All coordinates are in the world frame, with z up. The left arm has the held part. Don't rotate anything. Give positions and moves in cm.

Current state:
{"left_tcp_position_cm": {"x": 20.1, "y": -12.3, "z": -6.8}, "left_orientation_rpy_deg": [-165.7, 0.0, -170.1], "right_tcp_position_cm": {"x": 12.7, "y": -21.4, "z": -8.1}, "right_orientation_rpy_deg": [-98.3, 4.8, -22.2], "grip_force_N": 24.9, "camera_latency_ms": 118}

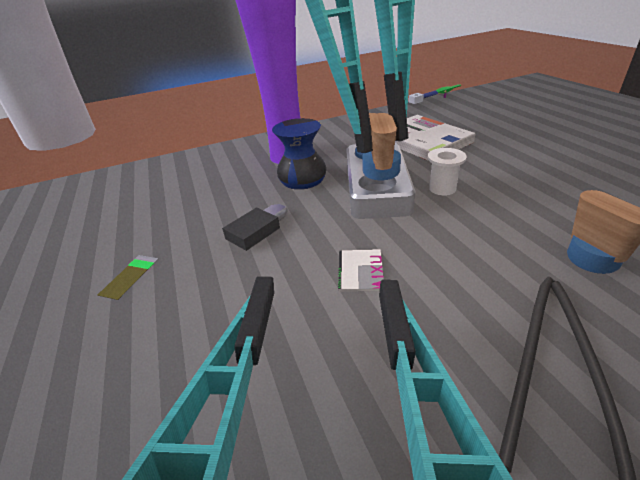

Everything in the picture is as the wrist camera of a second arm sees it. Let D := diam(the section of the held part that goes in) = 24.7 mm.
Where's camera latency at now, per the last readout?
118 ms
